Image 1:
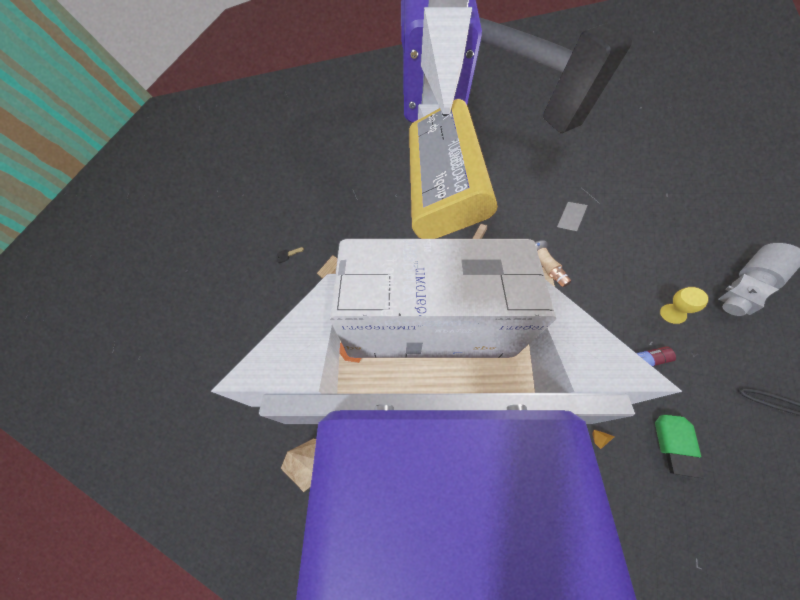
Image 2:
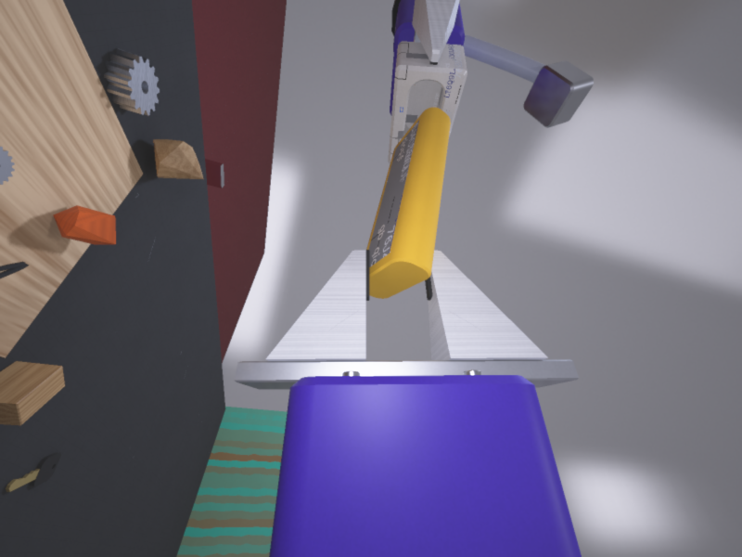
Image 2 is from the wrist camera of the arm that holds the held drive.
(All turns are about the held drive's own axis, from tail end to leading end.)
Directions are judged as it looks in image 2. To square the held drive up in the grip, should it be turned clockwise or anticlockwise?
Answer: Anticlockwise
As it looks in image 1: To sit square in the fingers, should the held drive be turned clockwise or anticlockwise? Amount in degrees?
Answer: 29 deg clockwise
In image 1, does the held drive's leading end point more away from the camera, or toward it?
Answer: Toward
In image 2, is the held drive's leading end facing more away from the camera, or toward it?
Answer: Away
